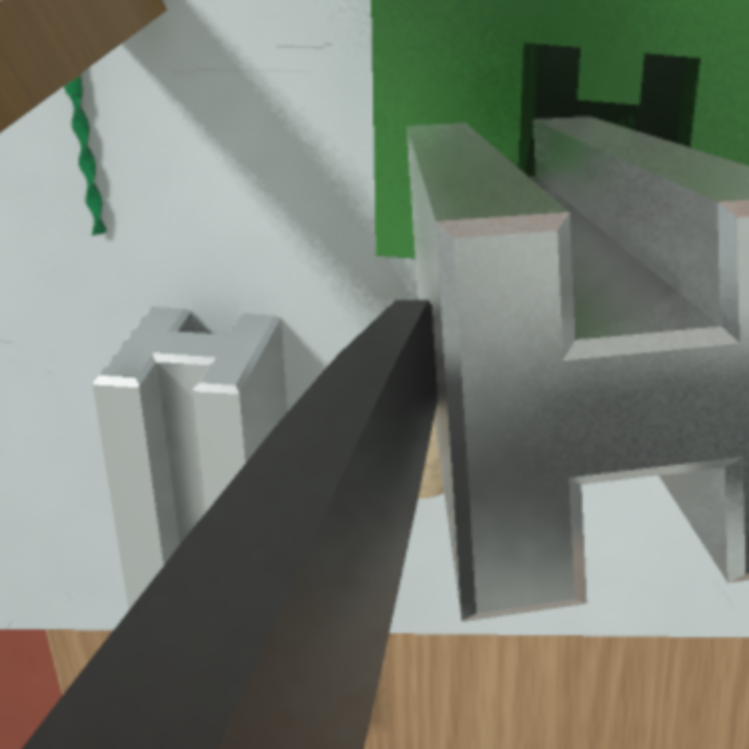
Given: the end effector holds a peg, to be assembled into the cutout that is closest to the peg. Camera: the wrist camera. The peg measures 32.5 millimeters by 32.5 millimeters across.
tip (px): (503, 210)
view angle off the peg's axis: 10°
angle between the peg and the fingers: 22°
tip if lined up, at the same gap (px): (603, 166)
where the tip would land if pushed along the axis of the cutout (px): (513, 173)
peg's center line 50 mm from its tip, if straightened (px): (464, 367)
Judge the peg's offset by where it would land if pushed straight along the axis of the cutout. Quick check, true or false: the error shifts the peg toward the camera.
False
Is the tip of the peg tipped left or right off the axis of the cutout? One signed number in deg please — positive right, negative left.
-9
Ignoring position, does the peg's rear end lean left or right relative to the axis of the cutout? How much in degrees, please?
right, 9°
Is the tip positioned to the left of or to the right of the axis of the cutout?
left
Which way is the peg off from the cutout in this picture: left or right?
left
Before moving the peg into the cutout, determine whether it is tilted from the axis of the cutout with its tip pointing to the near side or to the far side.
far side
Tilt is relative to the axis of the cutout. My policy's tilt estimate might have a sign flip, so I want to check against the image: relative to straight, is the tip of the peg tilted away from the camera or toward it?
The tip is tilted away from the camera.
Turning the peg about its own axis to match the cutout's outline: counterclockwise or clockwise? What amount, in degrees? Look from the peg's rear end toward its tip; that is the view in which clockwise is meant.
clockwise, 5°
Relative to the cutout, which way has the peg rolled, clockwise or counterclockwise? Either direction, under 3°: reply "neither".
counterclockwise
